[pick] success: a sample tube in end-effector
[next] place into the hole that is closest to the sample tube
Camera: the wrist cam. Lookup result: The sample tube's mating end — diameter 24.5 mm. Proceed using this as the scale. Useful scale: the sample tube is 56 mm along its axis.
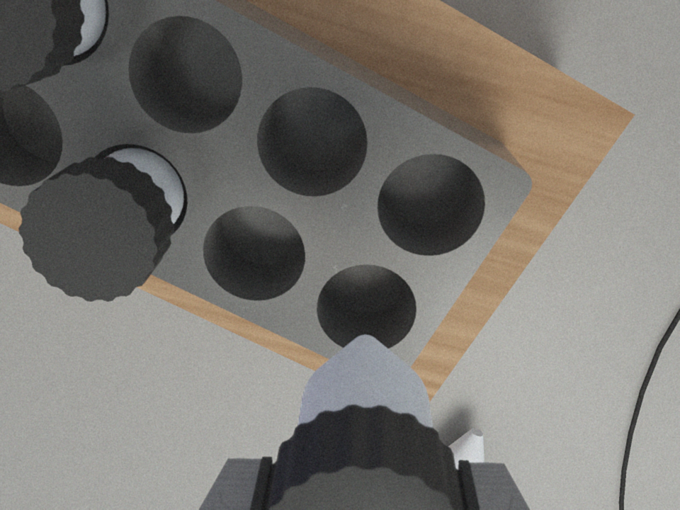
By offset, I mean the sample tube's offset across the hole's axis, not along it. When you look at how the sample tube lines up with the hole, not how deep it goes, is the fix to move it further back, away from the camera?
Yes
